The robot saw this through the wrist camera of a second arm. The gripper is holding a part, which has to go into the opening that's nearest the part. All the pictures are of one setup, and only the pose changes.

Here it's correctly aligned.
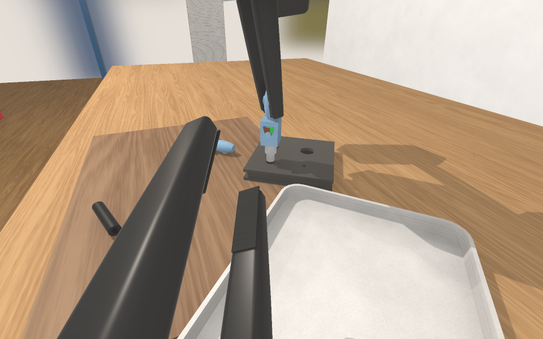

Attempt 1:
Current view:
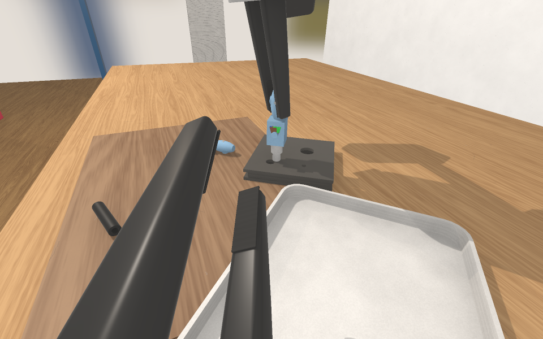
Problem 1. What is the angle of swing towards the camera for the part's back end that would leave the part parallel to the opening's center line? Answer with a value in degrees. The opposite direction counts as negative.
0

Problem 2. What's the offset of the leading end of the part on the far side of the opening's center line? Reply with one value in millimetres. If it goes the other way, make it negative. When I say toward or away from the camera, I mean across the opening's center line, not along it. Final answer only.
+2.3

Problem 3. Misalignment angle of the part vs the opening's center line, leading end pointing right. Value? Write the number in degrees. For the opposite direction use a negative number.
0

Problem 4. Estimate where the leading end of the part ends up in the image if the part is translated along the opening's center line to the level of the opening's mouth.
[276, 160]

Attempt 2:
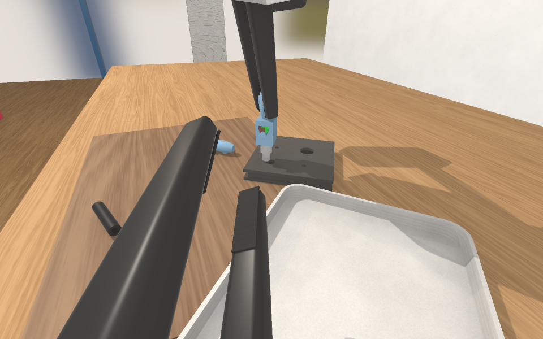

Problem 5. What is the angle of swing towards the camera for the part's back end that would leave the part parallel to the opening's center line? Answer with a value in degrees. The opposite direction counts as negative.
0

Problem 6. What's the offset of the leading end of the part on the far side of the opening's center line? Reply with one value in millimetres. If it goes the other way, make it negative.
+1.4

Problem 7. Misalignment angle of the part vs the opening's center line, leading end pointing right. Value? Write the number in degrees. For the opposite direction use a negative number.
0

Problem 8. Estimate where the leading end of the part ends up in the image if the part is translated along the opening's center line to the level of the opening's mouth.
[266, 160]

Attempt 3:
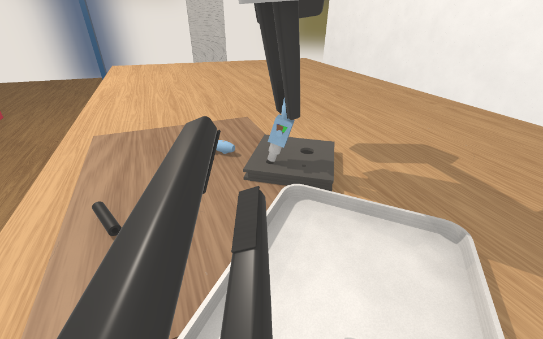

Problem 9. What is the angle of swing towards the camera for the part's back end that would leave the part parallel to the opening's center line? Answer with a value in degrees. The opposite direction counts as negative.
+5

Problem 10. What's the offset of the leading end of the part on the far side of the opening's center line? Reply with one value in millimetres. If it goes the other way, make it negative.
-1.3

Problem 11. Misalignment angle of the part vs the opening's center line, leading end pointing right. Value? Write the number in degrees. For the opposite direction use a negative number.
-17

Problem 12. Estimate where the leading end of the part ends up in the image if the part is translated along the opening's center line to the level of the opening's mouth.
[271, 162]

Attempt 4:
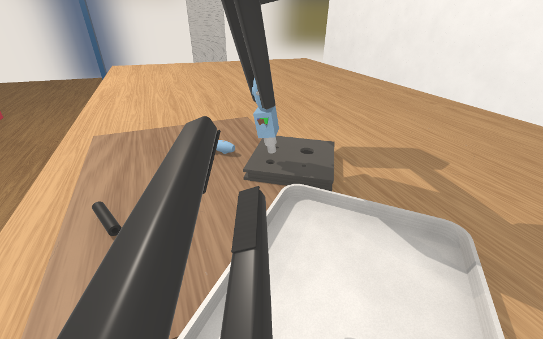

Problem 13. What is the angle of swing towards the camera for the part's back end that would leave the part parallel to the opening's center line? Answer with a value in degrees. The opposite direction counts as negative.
-2

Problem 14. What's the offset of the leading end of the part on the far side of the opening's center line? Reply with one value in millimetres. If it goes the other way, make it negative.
-0.6

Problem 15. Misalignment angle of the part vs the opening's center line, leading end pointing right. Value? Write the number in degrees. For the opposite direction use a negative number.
+10

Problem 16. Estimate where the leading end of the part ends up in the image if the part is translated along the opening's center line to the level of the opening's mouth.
[271, 161]

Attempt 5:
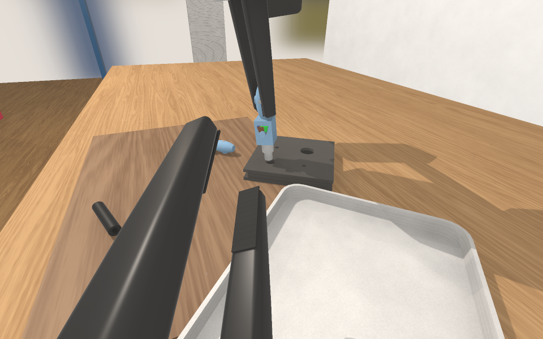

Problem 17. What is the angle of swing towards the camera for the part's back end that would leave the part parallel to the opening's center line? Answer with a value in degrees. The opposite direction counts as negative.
0

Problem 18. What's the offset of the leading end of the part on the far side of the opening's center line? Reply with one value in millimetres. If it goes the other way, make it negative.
+2.3

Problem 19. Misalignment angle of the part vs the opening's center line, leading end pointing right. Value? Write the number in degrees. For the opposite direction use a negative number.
+6

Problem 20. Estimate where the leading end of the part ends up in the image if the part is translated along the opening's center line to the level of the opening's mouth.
[268, 160]

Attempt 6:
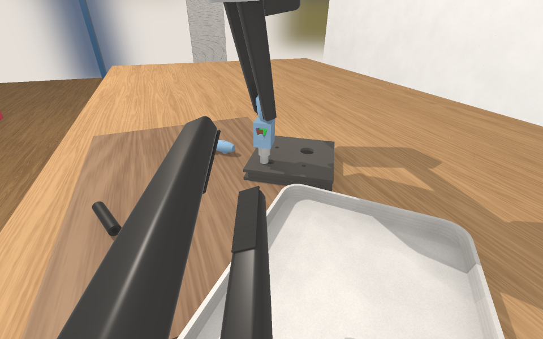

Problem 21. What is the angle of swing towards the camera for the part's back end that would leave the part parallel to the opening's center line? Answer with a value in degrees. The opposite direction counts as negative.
0

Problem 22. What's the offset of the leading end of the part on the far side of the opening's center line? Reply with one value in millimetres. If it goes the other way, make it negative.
-2.6

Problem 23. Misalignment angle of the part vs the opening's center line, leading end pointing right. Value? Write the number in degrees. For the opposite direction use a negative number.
0

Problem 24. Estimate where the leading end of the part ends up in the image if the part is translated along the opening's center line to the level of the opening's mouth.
[264, 162]

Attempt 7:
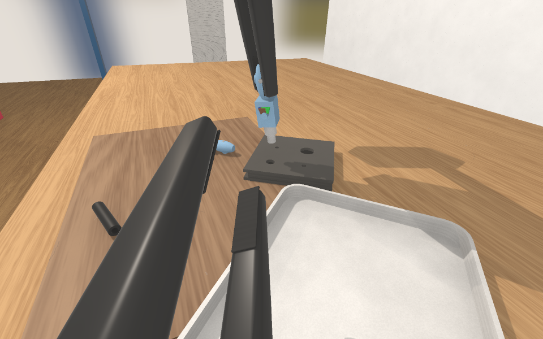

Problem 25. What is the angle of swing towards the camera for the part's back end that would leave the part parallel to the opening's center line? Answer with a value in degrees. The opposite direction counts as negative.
-4

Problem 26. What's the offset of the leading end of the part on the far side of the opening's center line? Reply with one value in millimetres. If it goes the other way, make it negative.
+1.1

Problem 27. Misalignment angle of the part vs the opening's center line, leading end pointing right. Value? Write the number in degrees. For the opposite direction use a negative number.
+8

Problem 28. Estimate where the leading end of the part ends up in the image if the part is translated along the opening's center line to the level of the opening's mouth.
[271, 161]
